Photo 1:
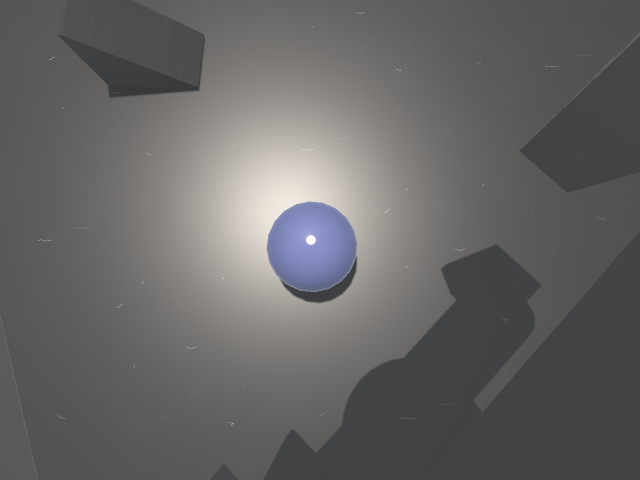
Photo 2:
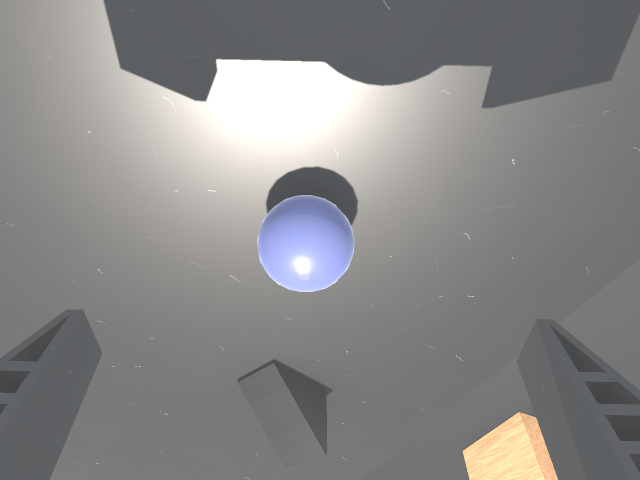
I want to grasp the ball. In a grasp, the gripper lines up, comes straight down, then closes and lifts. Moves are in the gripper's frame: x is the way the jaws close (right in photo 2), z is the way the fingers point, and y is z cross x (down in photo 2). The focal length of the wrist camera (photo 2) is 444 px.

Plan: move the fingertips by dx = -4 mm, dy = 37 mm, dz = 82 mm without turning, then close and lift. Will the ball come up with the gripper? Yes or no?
Yes

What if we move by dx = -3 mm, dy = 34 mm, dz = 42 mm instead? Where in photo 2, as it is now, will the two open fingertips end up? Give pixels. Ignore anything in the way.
(157, 305) and (448, 311)

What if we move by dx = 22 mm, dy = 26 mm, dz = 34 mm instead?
(218, 306) and (530, 312)
